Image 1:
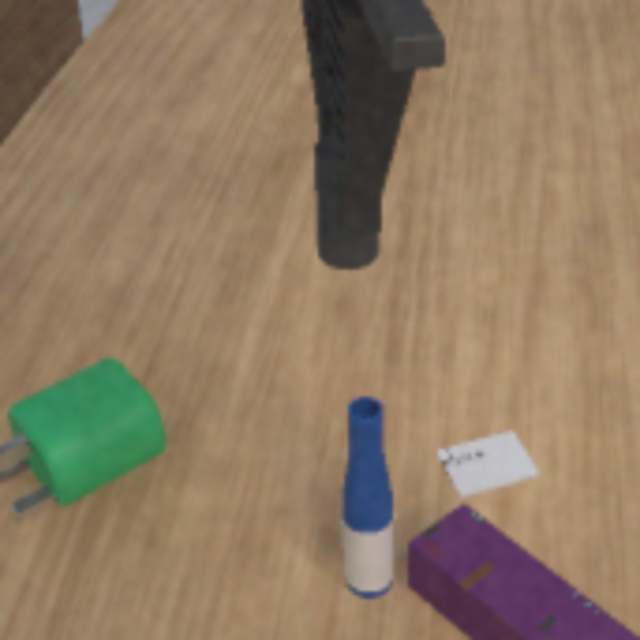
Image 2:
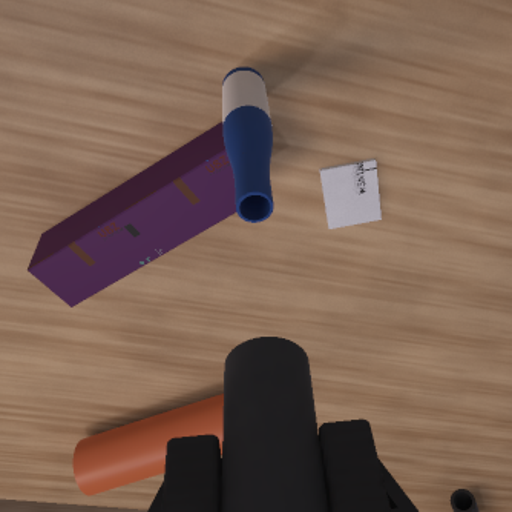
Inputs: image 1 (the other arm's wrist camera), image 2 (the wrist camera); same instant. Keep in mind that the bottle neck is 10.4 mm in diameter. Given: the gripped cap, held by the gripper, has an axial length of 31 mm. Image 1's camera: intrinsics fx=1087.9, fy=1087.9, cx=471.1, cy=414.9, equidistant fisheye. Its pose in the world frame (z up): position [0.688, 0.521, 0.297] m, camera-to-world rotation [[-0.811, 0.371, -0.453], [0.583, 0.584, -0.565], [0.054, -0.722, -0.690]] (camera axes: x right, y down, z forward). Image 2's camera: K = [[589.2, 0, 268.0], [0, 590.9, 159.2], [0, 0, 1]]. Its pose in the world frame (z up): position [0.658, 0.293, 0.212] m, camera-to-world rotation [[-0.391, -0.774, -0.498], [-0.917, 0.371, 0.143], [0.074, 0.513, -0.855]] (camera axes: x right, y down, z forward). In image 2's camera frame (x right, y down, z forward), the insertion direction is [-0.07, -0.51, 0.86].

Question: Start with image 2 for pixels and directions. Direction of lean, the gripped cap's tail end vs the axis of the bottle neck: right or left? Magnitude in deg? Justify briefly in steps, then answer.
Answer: Leading end at (266, 365)
20 mm back along its center line: (272, 468)
If it were straight, that would be at (275, 467)
The difference has a component of 3.6 px left
At about 6.32 px/mm, that's 3.6 / 6.32 = 0.6 mm
Its tail end leans asin(0.6 / 20) = 2° that way, so its leading end points right
=> left, 2°

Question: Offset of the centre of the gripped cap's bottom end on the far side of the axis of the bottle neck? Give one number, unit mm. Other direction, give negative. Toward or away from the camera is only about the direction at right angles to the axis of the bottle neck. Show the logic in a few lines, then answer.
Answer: Image 2: leading end at (266, 365), bottle neck at (254, 207)
Image 1: leading end at (348, 252), bottle neck at (365, 408)
Let g be the gap along the axis, d the offset away from image 2's camera, and s the offset to the right in image 2
s ≈ -0.6 mm
In image 2 it looks 29.4 mm out along the axis: 0.58 g + 0.81 d = 29.4
In image 1 it looks -3.9 mm across the axis (right is positive): 0.98 d - 0.2 s = -3.9
Solving: g = 56.4 mm, d = -4.1 mm
=> -4.1

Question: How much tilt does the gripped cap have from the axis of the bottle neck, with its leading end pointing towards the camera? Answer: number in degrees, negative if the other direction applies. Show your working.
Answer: Leading end at (266, 365)
20 mm back along its center line: (272, 468)
If it were straight, that would be at (275, 467)
The difference has a component of 0.0 px closer to the camera
At about 3.72 px/mm, that's 0.0 / 3.72 = 0.0 mm
Its tail end leans asin(0.0 / 20) = 0° that way
=> 0
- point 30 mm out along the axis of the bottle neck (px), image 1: (364, 327)
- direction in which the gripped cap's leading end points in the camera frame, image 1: [-0.06, 0.70, 0.71]
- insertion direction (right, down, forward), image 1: [-0.05, 0.72, 0.69]
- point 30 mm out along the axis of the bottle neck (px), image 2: (262, 284)
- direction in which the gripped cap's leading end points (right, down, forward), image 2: [-0.05, -0.51, 0.86]
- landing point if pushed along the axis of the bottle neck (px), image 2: (251, 195)
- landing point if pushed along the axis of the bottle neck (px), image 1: (352, 411)
